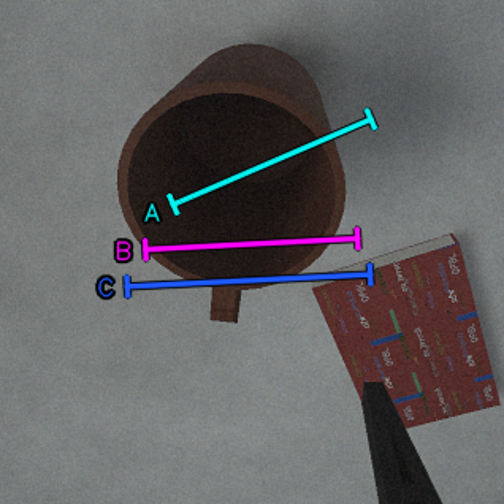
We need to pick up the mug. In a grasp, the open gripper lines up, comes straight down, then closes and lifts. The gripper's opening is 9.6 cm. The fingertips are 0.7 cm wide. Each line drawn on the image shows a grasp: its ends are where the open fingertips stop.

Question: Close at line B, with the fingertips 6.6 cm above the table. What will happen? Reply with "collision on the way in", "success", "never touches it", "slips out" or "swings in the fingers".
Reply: success
